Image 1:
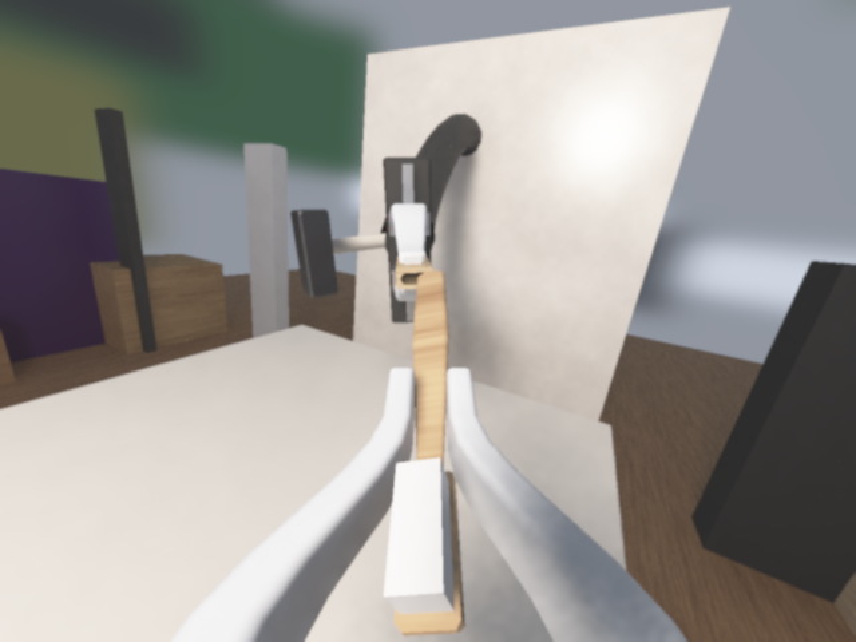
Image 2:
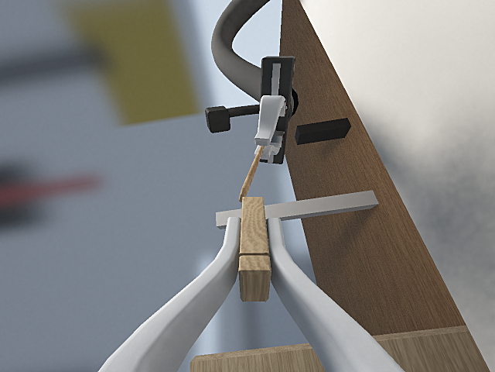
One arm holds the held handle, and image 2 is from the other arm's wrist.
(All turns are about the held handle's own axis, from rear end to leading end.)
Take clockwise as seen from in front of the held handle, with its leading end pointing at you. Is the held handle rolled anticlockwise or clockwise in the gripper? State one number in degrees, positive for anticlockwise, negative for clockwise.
-13

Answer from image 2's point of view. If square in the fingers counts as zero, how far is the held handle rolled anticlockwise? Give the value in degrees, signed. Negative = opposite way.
-13
